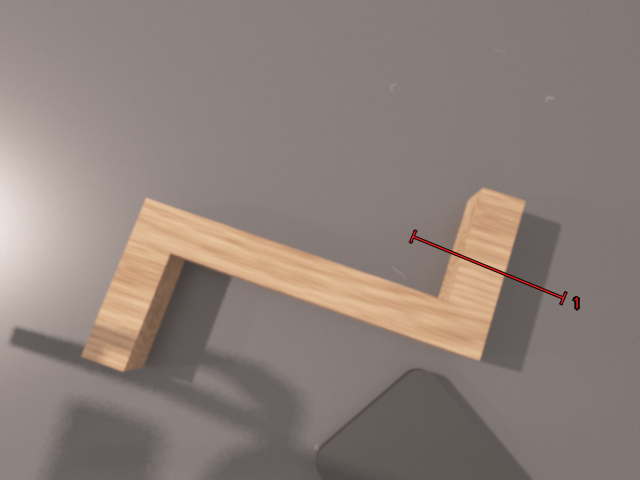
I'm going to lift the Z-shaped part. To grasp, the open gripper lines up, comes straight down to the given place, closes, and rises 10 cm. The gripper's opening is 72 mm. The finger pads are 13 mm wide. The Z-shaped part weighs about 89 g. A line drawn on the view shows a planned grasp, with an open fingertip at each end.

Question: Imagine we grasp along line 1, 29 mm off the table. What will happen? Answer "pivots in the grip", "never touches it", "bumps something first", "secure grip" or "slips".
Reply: never touches it
